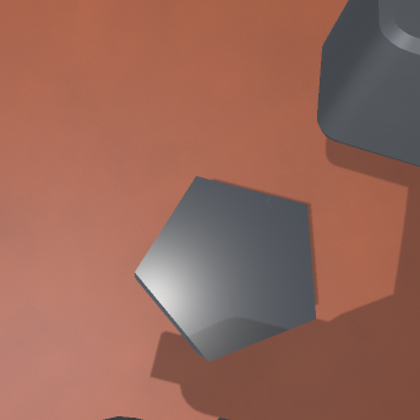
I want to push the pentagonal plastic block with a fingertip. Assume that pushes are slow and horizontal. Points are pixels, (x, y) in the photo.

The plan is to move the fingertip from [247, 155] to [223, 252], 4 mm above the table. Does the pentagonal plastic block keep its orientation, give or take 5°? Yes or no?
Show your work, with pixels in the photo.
In the photo, it goes mostly down.
The center of mass is at [223, 269]. Projected to the push's height, it's at [218, 272].
The push's line passes through the center of mass.
Pushing down, through the center of mass, slides it with almost no turn.
Answer: Yes
